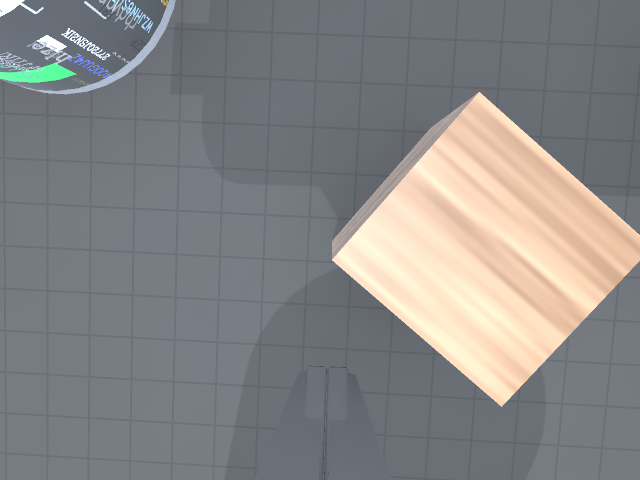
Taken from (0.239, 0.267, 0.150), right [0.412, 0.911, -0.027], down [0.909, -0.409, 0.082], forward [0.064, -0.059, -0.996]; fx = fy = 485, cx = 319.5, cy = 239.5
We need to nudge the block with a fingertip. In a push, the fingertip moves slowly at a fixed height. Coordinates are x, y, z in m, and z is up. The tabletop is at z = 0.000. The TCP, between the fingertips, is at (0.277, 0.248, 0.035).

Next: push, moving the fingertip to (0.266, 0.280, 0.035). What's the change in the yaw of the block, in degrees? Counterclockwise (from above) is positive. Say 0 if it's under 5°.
0

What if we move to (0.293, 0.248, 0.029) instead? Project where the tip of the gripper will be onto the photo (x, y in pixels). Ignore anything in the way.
(351, 420)

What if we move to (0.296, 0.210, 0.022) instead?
(231, 470)

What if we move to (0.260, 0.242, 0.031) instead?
(278, 317)

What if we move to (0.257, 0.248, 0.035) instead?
(292, 300)
